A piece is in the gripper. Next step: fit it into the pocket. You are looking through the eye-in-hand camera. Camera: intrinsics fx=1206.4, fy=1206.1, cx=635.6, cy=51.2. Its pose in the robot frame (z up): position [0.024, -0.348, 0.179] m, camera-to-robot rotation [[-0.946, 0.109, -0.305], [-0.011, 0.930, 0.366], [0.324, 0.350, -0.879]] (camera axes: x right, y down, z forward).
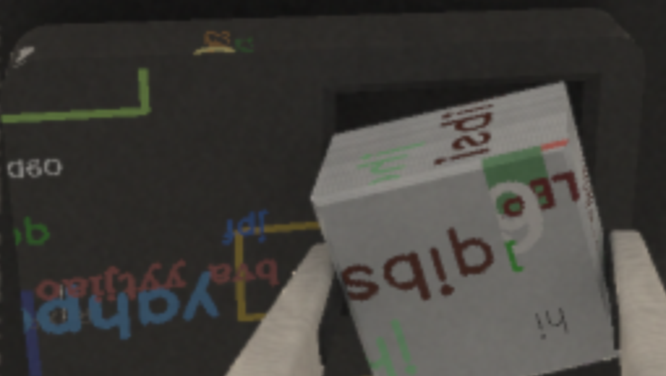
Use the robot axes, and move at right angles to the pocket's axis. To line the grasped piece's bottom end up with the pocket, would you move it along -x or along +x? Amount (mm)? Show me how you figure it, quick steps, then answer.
Move right ≈ -2.0 mm, along [-0.95, -0.31, 0.00]
Move farther from the camera ≈ 1.4 mm, along [-0.31, 0.95, 0.00]
x: -2.0 × -0.95 + 1.4 × -0.31 = 1.5 mm
Answer: +x, 1.5 mm

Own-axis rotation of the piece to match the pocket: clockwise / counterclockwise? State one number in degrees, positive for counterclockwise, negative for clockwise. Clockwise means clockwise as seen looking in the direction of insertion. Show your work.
Across its leading end, its midline runs from (375, 231) to (583, 183)
Matched to the pocket, that would run from (370, 203) to (586, 210)
So it's rolled about 17° counterclockwise
Answer: -17

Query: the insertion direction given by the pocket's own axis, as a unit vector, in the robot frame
[0.00, 0.00, -1.00]

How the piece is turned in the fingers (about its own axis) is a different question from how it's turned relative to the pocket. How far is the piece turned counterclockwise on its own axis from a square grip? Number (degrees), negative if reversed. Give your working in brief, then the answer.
Across its leading end, its midline runs from (375, 231) to (583, 183)
Square in the fingers, that would run from (370, 211) to (586, 202)
So it's rolled about 12° counterclockwise
Answer: +12

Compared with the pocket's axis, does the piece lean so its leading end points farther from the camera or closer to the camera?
farther

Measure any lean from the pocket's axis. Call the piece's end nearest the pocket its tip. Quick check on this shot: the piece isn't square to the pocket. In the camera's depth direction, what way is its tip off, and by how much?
Away from the camera, 6°

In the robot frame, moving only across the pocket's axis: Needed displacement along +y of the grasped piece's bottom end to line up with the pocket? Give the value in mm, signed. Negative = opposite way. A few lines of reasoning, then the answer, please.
Move right ≈ -2.0 mm, along [-0.95, -0.31, 0.00]
Move farther from the camera ≈ 1.4 mm, along [-0.31, 0.95, 0.00]
y: -2.0 × -0.31 + 1.4 × 0.95 = 1.9 mm
Answer: +1.9

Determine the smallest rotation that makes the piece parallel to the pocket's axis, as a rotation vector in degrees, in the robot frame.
[-1, -14, 0]

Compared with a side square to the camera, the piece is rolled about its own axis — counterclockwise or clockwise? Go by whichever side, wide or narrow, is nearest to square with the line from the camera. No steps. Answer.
counterclockwise

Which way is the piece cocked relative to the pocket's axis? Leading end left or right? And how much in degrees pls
right, 13°
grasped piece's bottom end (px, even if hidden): (479, 207)
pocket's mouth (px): (463, 204)
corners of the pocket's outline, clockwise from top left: (337, 98), (588, 85), (573, 297), (338, 324)
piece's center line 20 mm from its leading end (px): (473, 278)
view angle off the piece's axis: 28°
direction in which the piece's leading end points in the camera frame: [-0.08, -0.35, 0.93]
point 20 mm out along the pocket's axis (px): (492, 272)
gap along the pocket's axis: 5.1 mm
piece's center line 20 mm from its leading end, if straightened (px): (510, 276)
